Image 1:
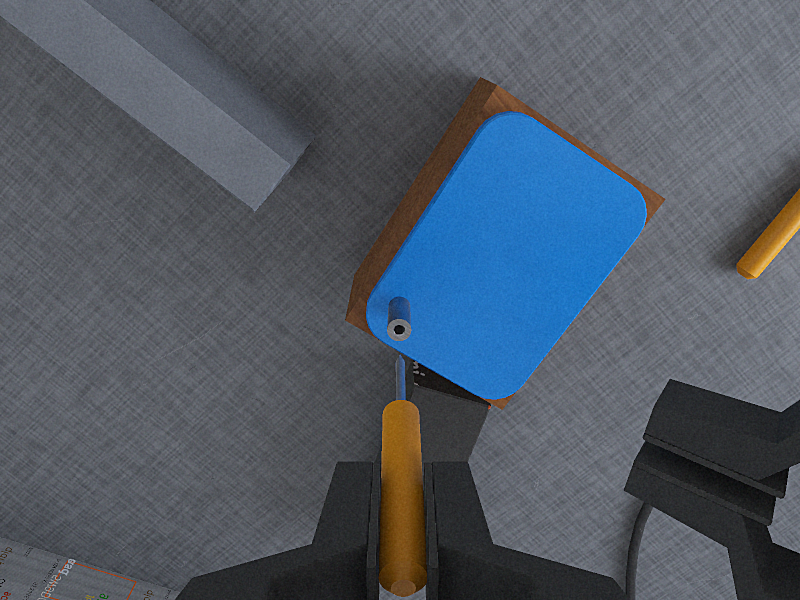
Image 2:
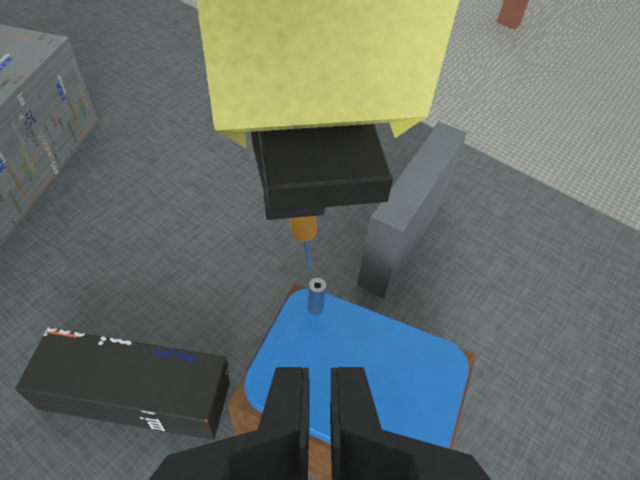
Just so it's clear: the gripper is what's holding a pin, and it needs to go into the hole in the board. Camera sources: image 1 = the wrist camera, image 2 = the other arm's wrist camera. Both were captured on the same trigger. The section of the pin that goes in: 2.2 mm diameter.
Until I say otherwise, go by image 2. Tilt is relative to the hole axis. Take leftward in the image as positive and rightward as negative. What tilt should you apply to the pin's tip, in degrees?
7°

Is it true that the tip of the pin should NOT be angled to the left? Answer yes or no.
no

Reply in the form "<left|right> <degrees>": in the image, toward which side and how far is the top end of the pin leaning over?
left 7

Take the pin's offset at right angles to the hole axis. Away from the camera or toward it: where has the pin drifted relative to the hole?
Toward it

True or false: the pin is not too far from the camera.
True

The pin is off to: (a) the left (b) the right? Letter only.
a

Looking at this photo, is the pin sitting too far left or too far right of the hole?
It's sitting too far left.

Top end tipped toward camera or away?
toward

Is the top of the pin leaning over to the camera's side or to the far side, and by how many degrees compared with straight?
To the camera's side, 2 degrees.
